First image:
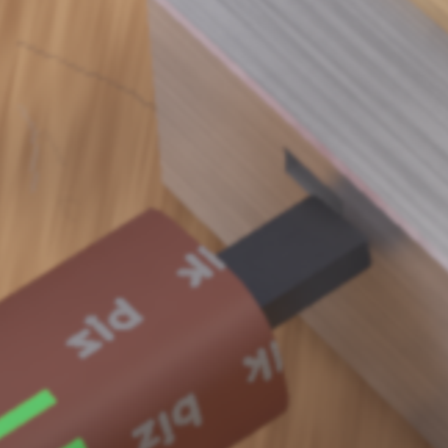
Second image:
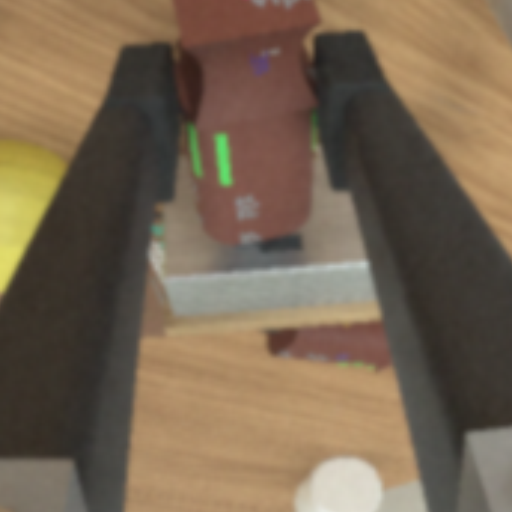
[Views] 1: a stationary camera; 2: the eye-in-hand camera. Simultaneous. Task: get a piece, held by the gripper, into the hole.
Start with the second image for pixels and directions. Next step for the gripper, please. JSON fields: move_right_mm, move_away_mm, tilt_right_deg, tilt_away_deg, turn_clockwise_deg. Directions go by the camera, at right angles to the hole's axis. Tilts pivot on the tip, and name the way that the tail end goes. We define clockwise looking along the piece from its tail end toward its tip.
{"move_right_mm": 5.6, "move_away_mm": -1.2, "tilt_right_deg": -2, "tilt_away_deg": -1, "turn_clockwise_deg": 9}
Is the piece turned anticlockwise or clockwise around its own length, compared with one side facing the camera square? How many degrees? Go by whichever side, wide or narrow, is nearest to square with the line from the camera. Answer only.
9° anticlockwise
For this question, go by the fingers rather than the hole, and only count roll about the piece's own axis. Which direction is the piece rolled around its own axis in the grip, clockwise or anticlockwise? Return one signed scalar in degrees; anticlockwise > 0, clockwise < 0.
9
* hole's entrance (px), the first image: (313, 186)
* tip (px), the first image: (343, 228)
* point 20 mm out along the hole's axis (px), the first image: (160, 284)
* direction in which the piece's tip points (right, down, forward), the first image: [0.80, -0.51, 0.33]
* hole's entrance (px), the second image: (280, 242)
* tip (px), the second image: (255, 238)
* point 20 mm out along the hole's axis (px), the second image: (277, 197)
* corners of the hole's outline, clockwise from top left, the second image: (258, 236), (301, 233), (303, 249), (259, 252)
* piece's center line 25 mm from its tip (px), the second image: (251, 177)
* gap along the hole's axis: 1 mm
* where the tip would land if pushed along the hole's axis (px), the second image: (255, 240)
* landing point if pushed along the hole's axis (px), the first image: (348, 225)
